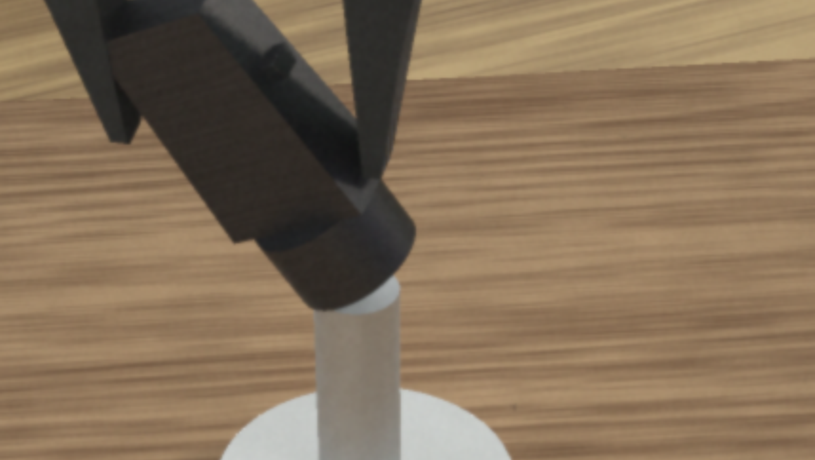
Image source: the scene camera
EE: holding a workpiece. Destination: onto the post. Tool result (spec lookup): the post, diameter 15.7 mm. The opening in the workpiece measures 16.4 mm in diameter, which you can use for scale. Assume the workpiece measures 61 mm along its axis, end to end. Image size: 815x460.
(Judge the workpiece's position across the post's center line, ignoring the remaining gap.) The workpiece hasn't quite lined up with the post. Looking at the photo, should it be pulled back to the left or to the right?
It should be pulled back to the left.
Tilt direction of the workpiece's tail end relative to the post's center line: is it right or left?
left
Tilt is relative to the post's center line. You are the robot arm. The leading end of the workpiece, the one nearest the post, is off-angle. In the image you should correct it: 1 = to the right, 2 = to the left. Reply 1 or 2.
2
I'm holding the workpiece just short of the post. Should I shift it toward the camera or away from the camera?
I should shift it away from the camera.
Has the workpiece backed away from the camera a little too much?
No
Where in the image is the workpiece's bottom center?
(359, 262)
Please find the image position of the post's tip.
(356, 288)
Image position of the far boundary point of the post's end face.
(355, 263)
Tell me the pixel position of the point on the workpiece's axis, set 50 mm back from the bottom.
(196, 56)
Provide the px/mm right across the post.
5.5
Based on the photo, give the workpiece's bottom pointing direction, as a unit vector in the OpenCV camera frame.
[0.54, 0.67, 0.51]
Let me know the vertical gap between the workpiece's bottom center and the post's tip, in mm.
8.9 mm
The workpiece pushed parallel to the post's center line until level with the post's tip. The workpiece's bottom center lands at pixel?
(359, 303)
